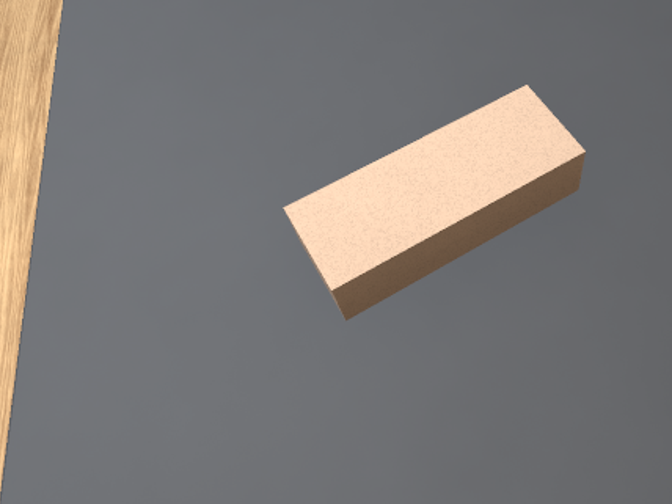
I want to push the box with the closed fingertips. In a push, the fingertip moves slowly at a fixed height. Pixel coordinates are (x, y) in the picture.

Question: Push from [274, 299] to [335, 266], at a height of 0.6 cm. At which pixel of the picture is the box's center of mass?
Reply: [439, 198]

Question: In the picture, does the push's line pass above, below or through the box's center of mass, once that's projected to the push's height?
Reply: Through it

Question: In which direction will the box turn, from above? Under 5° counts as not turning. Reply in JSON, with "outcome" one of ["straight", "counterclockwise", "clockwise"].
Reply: {"outcome": "straight"}
